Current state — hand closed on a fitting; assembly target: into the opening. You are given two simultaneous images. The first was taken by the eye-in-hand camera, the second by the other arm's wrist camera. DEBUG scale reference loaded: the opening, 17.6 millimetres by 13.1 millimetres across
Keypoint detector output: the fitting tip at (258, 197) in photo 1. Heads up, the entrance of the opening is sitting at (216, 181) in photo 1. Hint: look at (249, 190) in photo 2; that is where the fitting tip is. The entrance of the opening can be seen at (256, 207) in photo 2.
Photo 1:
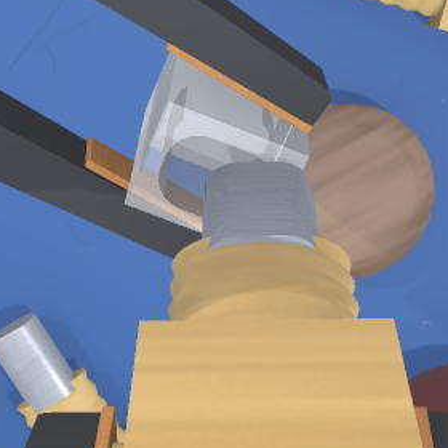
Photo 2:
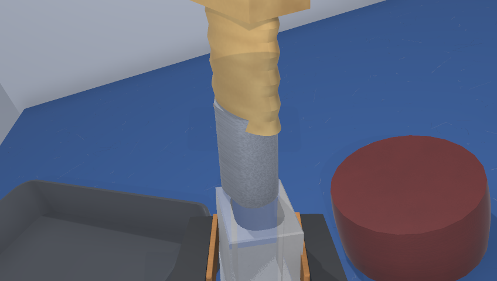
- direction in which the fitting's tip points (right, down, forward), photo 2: [0.04, 0.86, 0.51]

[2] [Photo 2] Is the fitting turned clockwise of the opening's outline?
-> No.

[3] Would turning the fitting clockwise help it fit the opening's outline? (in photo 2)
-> Yes.

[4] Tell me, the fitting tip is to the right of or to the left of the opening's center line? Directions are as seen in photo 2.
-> left
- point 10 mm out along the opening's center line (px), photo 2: (256, 177)
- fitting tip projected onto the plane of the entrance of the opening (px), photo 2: (249, 192)
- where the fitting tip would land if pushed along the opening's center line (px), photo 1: (258, 194)
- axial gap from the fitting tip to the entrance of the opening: 0.8 mm
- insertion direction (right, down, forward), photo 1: [0.01, -0.46, 0.89]

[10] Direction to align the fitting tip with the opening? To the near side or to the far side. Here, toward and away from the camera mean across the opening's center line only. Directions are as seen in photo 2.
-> near side

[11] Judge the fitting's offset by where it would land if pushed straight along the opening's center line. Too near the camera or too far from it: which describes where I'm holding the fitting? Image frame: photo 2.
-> Too far from it.
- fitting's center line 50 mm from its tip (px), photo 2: (239, 9)

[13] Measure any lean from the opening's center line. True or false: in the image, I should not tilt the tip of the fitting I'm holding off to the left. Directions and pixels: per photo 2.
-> False

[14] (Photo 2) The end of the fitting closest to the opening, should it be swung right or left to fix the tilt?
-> It should be swung left.
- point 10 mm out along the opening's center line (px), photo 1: (213, 210)

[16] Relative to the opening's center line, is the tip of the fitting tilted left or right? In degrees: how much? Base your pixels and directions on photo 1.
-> left, 1 deg
